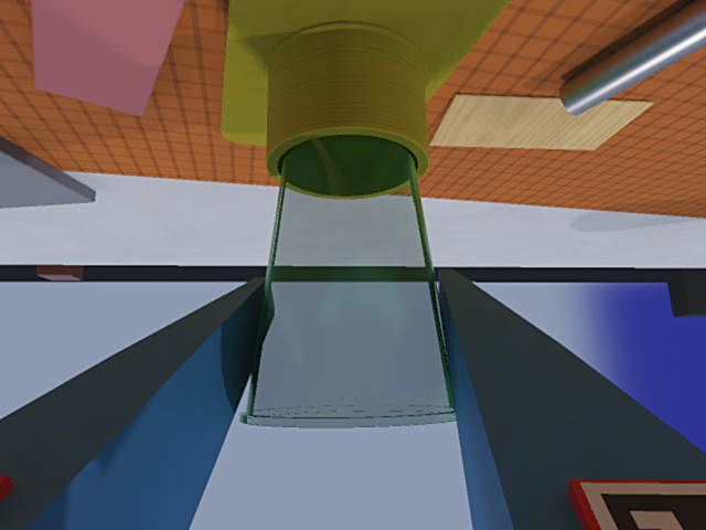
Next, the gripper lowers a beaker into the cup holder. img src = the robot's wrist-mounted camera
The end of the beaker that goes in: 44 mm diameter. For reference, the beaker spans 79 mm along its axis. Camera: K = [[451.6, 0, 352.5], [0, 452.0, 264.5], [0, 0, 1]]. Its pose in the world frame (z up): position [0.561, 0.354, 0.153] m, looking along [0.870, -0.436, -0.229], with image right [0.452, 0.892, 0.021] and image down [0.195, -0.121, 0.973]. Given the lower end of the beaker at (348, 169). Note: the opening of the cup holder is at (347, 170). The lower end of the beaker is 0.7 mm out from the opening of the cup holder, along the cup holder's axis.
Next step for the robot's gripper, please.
Move the beaker 0.16 cm further from the camera. Then guide it straight in.
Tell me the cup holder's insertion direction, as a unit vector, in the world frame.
[0.00, 0.00, -1.00]
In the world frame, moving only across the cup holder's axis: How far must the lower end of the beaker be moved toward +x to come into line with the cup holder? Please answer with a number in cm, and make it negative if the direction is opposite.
+0.13
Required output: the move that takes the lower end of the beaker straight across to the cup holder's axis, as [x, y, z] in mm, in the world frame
[1.3, -1.0, 0.0]
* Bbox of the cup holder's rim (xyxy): [277, 134, 417, 196]
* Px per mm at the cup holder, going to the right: 2.9
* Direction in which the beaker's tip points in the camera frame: [-0.02, -0.97, 0.25]
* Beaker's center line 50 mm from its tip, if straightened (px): (351, 318)
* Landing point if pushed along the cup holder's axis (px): (348, 167)
